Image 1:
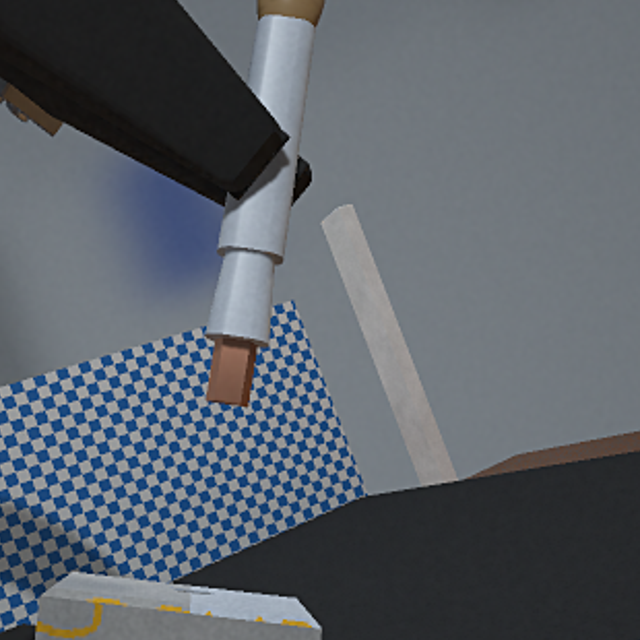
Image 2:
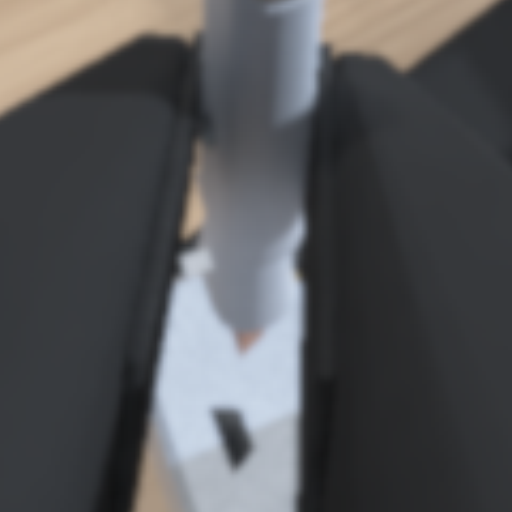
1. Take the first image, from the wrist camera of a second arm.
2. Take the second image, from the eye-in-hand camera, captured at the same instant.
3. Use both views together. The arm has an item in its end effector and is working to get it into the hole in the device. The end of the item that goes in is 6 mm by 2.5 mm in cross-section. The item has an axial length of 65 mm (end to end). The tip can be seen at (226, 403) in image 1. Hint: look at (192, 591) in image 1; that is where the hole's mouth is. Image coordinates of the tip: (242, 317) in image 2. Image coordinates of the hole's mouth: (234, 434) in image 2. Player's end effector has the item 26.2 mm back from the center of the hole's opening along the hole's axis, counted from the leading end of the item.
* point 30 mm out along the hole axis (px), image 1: (218, 375)
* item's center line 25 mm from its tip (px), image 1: (254, 227)
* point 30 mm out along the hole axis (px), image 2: (247, 321)
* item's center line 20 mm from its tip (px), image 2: (249, 209)
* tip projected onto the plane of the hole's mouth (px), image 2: (231, 416)
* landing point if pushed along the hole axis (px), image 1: (204, 593)
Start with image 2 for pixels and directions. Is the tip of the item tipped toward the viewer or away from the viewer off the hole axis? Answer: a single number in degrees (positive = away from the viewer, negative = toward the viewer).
-2
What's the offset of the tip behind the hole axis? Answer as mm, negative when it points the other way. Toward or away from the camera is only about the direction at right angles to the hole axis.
1.6
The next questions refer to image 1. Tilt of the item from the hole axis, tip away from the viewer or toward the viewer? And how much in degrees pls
0°
